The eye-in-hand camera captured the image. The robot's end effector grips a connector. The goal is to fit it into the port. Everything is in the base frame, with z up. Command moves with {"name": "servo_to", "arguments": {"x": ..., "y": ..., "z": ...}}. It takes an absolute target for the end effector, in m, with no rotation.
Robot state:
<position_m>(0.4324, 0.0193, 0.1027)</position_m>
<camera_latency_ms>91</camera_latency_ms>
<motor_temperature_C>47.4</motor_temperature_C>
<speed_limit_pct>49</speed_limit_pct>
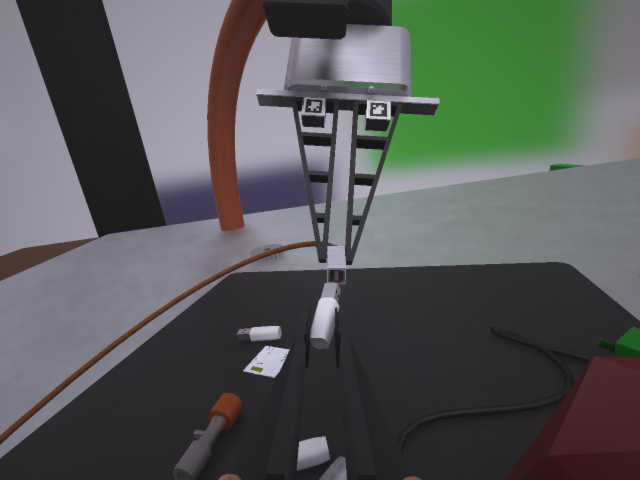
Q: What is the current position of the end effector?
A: (0.4324, 0.0193, 0.1027)
